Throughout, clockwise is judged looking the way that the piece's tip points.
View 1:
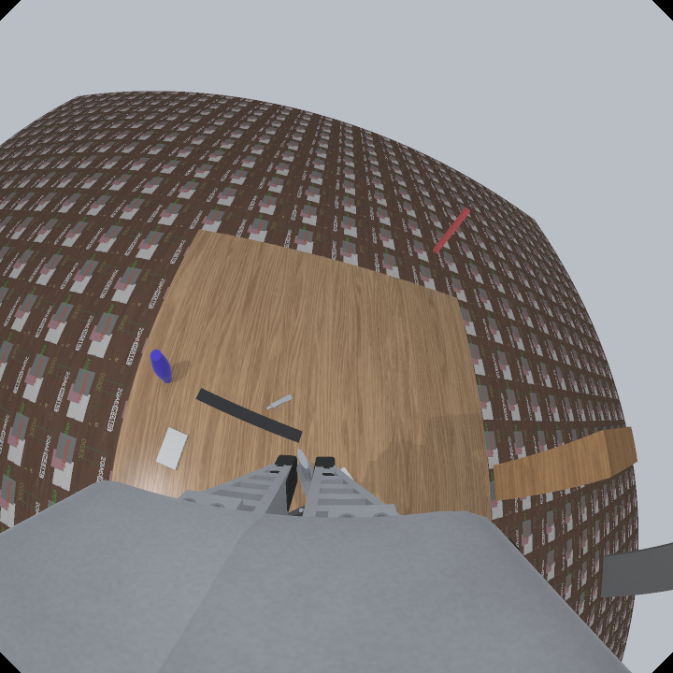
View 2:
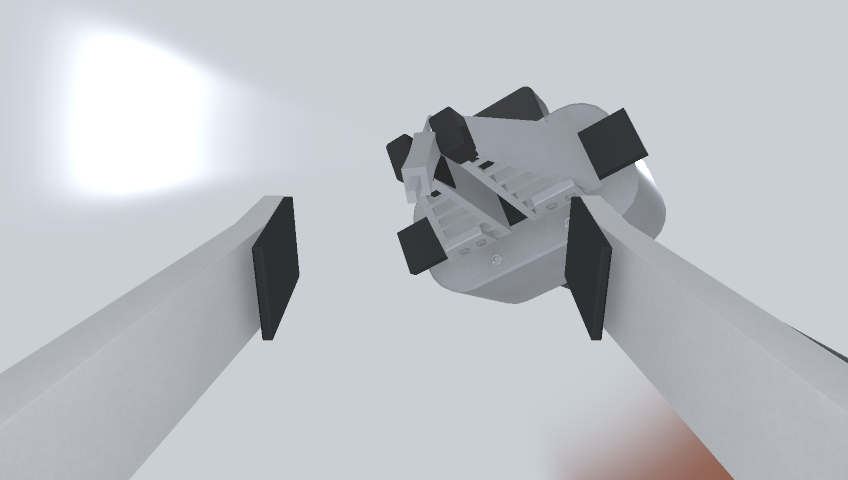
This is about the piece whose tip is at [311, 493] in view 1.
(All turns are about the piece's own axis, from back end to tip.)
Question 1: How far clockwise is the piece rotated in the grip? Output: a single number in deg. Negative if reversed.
-25

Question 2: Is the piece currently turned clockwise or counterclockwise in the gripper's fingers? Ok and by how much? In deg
25 deg counterclockwise
